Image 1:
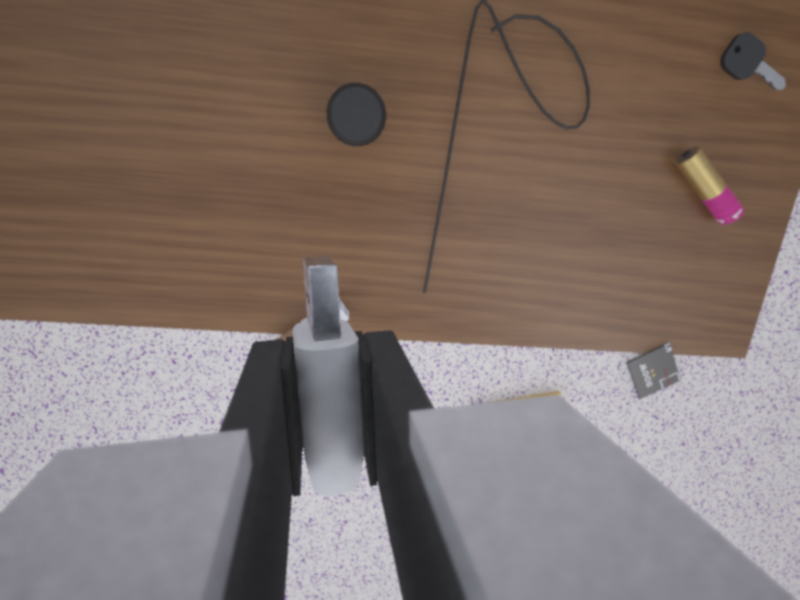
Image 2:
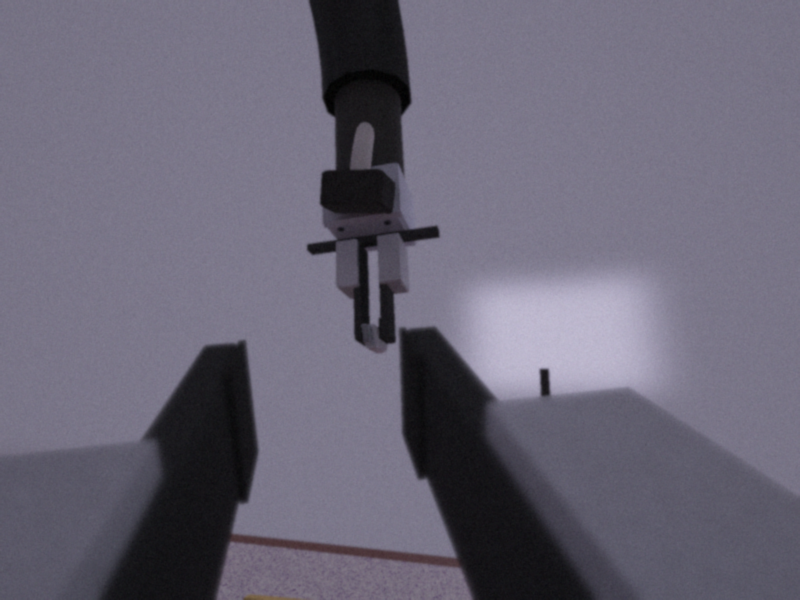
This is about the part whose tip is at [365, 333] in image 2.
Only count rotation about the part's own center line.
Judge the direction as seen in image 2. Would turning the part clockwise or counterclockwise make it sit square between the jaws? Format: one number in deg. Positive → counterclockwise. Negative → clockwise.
-5
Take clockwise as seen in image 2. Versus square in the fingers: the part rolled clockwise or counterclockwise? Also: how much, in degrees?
5° counterclockwise
